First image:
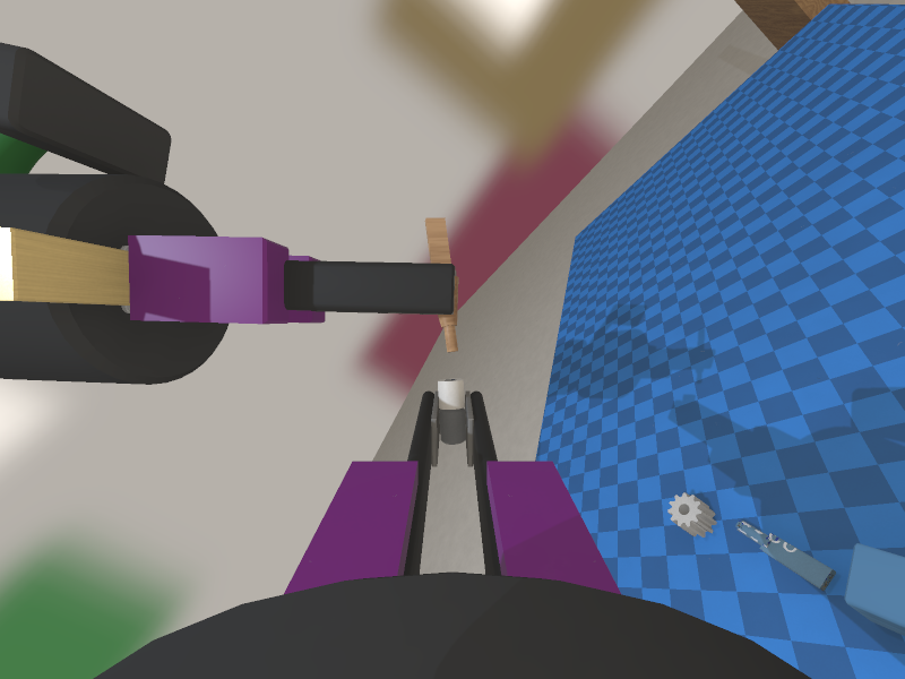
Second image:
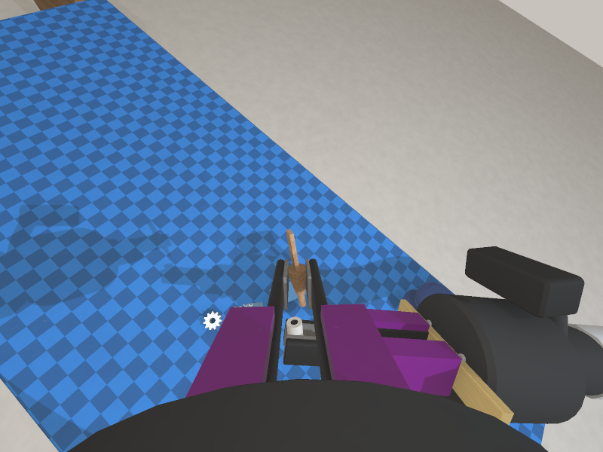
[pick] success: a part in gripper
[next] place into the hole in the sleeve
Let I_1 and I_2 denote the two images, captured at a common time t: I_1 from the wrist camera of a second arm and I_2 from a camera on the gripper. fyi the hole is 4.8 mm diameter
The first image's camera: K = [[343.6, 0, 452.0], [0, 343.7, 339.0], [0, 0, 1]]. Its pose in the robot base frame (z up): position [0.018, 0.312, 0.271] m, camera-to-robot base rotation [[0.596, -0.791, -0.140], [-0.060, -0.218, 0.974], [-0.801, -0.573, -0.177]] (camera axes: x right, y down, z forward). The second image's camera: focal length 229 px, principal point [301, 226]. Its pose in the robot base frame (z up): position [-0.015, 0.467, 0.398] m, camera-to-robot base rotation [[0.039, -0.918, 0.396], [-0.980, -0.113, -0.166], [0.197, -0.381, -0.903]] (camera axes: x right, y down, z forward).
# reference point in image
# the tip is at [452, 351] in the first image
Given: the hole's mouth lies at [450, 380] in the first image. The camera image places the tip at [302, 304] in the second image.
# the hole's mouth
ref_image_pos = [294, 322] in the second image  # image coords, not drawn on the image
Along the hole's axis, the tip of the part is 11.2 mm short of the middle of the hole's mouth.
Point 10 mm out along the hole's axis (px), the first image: [449, 354]
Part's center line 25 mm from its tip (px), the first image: [443, 286]
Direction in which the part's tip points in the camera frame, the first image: [0.13, 0.99, -0.09]
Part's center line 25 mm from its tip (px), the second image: [296, 272]
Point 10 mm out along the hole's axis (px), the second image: [292, 309]
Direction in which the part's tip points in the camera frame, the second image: [0.14, 0.92, 0.37]
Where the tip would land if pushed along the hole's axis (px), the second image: [304, 319]
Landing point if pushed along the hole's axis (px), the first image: [454, 381]
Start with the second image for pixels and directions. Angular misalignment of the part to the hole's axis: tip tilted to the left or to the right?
Right
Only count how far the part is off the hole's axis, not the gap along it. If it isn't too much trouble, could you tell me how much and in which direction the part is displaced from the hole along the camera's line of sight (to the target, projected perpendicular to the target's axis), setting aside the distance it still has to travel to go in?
1 mm away from the camera
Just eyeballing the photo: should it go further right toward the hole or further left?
It should go further left.
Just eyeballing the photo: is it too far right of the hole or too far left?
It's too far right.
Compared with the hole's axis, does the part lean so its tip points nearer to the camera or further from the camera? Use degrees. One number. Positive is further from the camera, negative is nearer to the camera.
+4.7
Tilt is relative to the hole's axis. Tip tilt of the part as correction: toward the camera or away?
As correction, the tip should be tilted 4.7° toward the camera.
